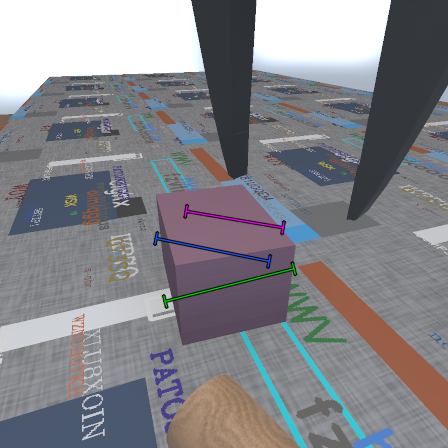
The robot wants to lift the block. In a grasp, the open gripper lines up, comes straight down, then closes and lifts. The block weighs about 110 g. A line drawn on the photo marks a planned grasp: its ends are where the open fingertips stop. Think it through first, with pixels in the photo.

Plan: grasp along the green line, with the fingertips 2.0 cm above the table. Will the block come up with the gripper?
Open fingertips: (165, 301) and (293, 268)
Way in: clear.
The fingers overlap it by 2.1 cm from their tips.
Width at the pads: 4.7 cm
Once gripped, the pads press on it head-on.
Weight: about 110 g
Center of mass: (216, 253), 2.4 cm horizontally from the middle of where it's gripped
The pads can hold that.
Answer: Yes.
